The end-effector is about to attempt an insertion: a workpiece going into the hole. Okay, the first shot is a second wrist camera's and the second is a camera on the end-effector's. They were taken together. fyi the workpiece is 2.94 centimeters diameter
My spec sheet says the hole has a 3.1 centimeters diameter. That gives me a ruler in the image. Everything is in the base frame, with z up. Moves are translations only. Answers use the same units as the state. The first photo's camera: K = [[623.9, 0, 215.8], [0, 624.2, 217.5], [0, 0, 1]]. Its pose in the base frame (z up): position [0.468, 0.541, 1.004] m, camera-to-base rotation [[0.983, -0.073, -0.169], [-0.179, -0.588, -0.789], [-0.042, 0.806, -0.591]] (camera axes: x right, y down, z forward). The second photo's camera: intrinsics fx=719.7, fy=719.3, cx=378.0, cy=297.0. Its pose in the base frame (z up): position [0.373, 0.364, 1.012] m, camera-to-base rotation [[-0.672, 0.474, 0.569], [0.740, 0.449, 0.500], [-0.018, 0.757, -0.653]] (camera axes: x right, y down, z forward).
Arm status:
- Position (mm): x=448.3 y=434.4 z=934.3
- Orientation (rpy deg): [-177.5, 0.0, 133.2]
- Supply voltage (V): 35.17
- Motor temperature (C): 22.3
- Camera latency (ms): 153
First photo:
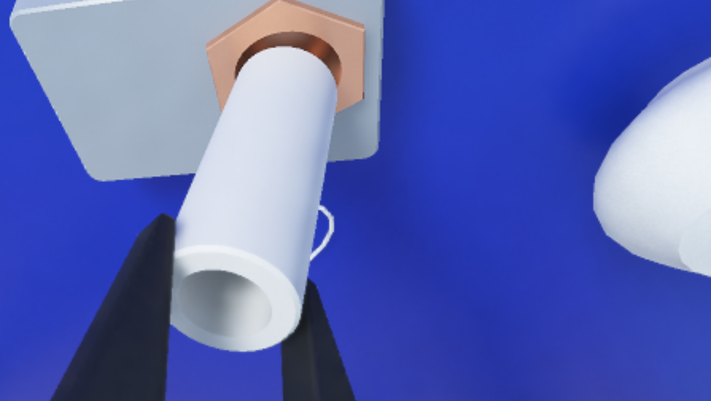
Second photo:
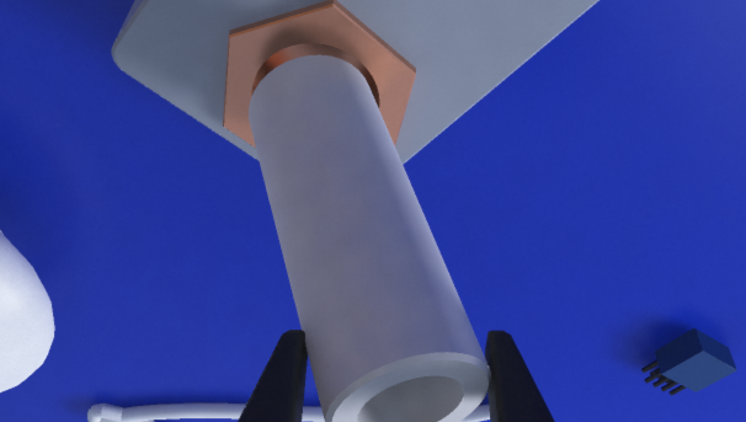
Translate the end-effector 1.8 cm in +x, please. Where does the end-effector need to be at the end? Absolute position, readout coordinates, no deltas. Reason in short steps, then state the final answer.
Now at x=448.3 y=434.4 z=934.3
Move by x=18.0 y=0.0 z=0.0
x: 448.3 + 18.0 = 466.3
y: 434.4 + 0.0 = 434.4
z: 934.3 + 0.0 = 934.3
So: x=466.3 y=434.4 z=934.3

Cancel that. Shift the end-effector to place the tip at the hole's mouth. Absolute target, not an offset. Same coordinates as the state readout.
x=449.3 y=436.0 z=928.2
